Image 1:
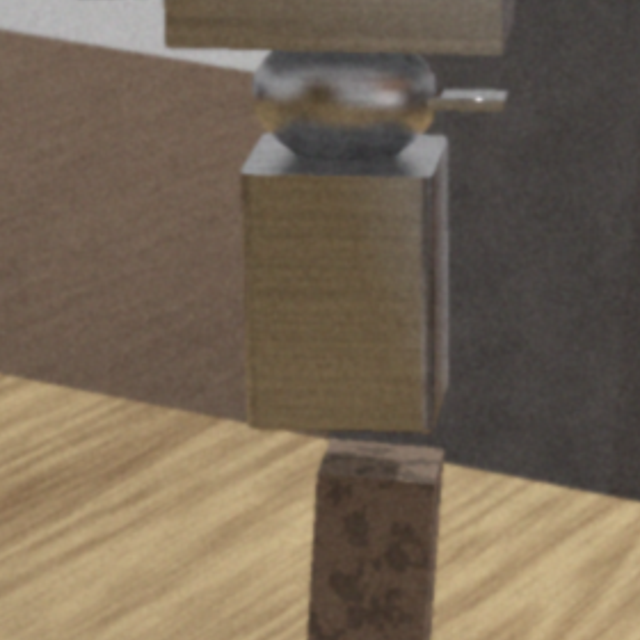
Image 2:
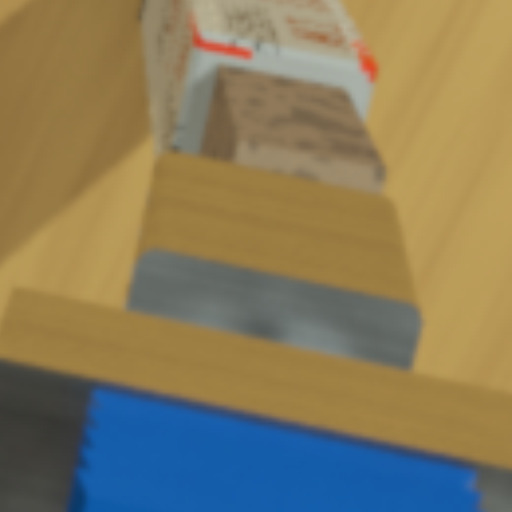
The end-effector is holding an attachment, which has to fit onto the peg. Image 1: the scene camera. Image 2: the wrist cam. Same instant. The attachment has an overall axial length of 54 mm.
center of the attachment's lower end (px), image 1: (350, 405)
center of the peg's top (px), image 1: (381, 461)
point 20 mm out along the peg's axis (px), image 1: (395, 244)
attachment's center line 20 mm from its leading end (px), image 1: (346, 183)
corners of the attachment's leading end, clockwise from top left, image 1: (270, 377), (449, 381), (433, 434), (245, 431)
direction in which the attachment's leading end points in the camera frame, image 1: [-0.02, 0.95, 0.31]
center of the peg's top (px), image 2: (296, 227)
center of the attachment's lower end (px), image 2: (253, 287)
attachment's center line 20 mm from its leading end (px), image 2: (252, 395)
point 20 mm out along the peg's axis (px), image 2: (327, 325)
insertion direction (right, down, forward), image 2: [-0.01, -0.19, 0.98]
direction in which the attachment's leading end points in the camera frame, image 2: [0.06, -0.18, 0.98]
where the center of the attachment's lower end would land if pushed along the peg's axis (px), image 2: (247, 260)
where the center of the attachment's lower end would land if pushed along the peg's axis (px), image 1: (346, 468)
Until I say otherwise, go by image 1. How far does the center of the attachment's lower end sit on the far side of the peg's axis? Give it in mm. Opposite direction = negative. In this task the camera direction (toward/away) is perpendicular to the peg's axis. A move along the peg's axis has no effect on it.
-3
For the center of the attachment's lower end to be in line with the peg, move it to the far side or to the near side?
far side
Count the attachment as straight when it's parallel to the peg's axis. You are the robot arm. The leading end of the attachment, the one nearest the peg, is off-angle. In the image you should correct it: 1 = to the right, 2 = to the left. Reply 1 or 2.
2
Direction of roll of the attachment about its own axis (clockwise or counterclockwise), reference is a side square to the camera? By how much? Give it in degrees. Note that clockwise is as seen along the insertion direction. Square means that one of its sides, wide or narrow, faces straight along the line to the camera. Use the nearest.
7 degrees clockwise
